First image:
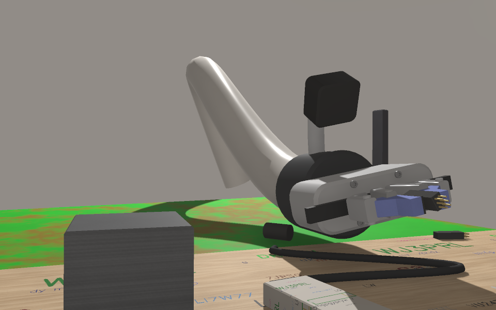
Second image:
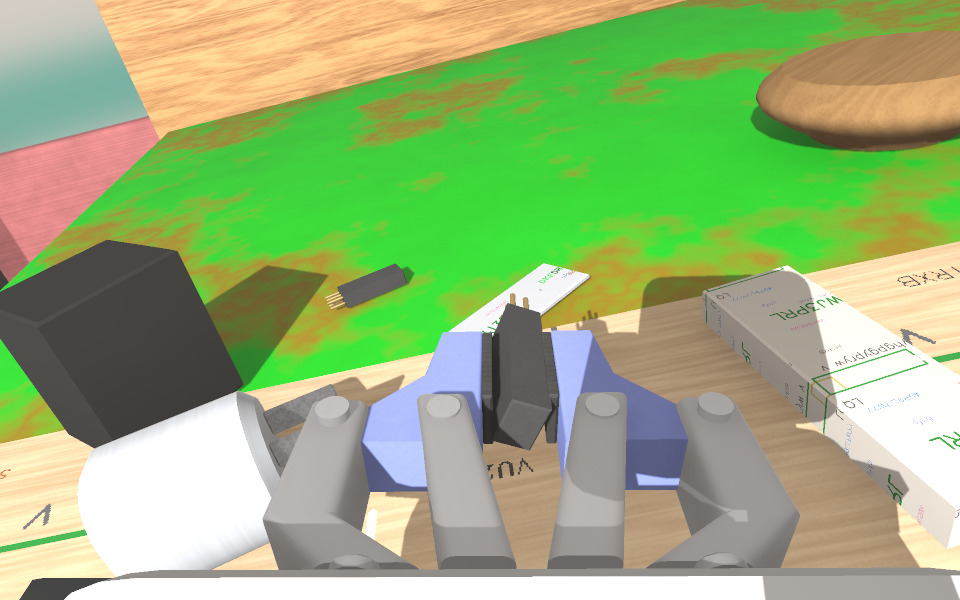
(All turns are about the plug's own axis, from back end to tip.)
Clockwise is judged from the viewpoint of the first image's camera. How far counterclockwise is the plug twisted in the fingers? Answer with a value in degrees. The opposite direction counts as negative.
21
